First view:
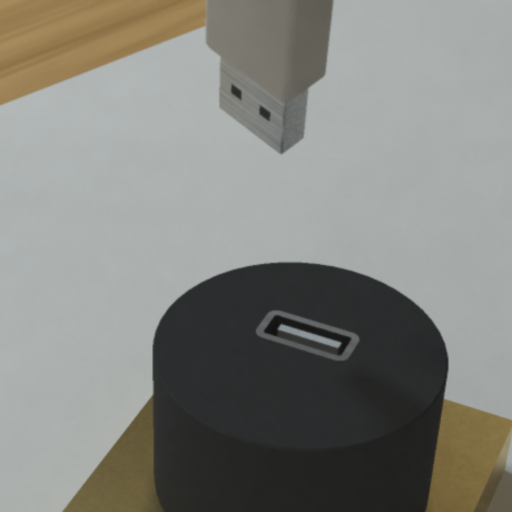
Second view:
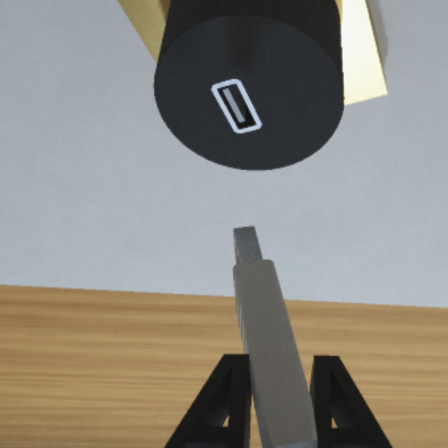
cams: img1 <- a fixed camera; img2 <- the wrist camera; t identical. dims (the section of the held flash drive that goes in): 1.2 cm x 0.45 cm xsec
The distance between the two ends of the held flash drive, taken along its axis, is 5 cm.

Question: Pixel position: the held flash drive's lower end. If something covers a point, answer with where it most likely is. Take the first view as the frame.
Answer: (260, 123)
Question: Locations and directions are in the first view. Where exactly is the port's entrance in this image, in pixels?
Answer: (307, 335)
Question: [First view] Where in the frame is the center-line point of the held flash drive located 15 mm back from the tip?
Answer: (265, 42)
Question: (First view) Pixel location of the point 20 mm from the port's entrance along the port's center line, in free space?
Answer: (315, 223)
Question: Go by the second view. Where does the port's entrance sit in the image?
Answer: (237, 107)
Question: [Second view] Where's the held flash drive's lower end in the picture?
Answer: (245, 248)
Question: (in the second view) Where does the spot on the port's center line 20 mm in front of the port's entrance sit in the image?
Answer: (231, 171)
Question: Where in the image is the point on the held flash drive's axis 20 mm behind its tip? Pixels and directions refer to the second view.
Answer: (261, 318)
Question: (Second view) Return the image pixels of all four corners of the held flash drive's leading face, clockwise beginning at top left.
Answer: (232, 227), (254, 224), (257, 268), (236, 271)
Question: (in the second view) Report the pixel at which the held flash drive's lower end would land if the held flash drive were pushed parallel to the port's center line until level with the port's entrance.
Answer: (253, 135)
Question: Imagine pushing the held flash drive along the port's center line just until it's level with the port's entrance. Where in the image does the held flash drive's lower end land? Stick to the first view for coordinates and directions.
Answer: (252, 319)
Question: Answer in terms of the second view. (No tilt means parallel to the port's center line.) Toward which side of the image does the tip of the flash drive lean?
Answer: Left
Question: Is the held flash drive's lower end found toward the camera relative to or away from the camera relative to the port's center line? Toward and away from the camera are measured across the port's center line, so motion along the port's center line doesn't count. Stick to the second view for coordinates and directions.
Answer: Away
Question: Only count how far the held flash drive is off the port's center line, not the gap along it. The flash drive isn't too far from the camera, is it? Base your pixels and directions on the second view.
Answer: Yes, it is.
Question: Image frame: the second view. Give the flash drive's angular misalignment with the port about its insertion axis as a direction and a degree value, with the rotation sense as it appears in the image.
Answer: clockwise 20.4 deg
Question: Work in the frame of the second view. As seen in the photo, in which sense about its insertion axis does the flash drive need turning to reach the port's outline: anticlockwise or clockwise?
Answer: anticlockwise
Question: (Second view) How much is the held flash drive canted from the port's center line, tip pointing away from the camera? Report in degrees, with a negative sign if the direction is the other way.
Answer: 13.7
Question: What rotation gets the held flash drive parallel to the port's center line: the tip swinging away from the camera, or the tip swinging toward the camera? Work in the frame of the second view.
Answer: Toward
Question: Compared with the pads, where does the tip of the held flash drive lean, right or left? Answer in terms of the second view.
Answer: Left
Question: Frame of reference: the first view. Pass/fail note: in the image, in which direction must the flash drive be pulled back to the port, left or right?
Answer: Right
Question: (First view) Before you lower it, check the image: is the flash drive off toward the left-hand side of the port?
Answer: Yes
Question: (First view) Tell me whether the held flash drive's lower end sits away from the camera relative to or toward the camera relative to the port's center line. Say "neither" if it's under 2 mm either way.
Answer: Away
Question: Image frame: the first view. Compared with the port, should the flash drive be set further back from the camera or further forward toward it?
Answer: Further forward
